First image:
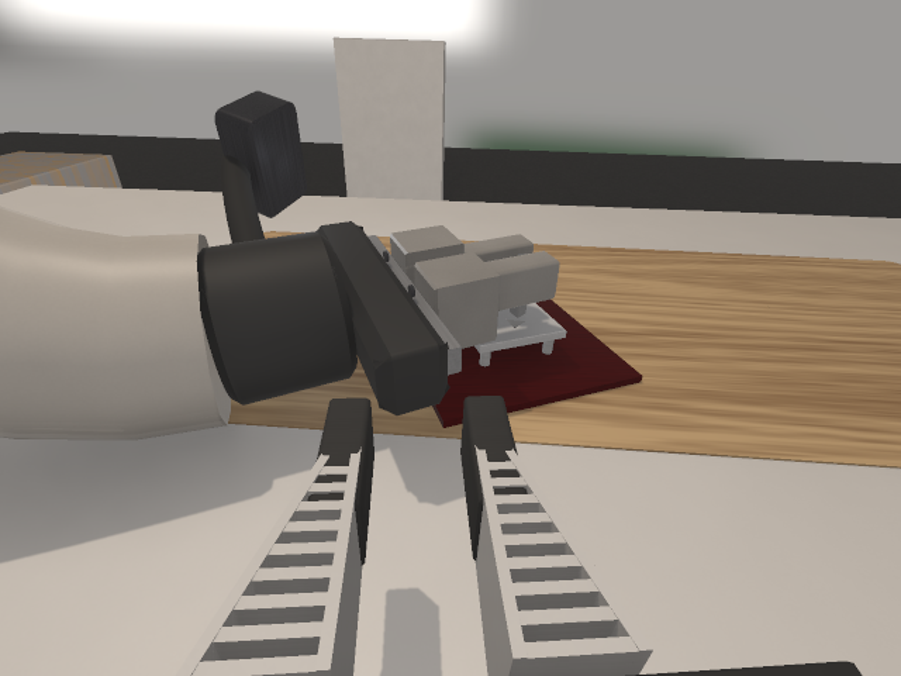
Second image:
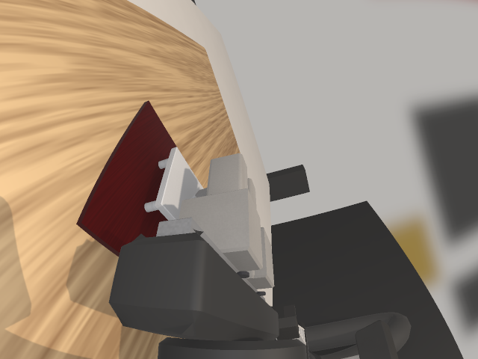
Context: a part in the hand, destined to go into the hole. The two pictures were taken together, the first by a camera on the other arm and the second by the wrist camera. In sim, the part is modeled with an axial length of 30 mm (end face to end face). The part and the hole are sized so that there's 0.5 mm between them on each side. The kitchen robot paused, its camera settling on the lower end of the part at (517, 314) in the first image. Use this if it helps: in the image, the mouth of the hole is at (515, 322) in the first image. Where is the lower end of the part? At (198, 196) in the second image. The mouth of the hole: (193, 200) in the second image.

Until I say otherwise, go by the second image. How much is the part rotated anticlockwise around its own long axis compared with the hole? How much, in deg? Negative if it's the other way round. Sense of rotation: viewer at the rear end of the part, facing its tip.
3
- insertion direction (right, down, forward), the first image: [-0.03, 0.85, 0.52]
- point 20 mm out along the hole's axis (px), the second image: (223, 193)
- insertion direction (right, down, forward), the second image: [-0.95, 0.25, 0.21]
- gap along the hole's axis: 3.7 mm
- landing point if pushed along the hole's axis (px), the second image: (193, 197)
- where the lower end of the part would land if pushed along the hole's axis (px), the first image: (516, 321)
